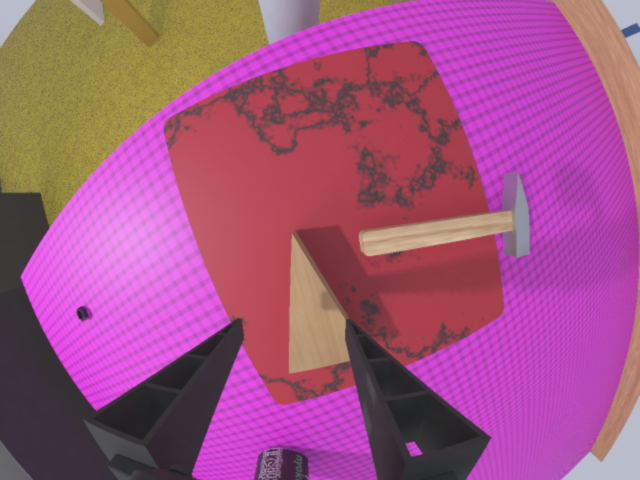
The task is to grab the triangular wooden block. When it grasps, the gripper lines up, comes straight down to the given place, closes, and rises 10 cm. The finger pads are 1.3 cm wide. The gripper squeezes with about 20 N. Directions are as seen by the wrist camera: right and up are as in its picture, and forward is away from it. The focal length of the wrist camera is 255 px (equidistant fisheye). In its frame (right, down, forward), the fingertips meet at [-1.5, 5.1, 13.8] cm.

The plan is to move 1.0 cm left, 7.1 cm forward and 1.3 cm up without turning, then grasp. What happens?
A finger hits the triangular wooden block on the way in.

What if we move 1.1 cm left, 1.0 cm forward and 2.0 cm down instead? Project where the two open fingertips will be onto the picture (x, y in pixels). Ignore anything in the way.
[234, 350] and [325, 353]

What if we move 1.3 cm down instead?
[244, 349] and [344, 349]

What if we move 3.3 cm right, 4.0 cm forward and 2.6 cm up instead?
[303, 275] and [385, 274]

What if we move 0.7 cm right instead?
[255, 329] and [358, 328]

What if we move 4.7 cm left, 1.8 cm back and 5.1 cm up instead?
[153, 239] and [254, 239]

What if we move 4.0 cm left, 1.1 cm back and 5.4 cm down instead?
[189, 402] and [278, 413]

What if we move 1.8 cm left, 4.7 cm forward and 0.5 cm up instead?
[238, 301] and [315, 302]

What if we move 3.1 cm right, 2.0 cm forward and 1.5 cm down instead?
[298, 342] and [386, 338]
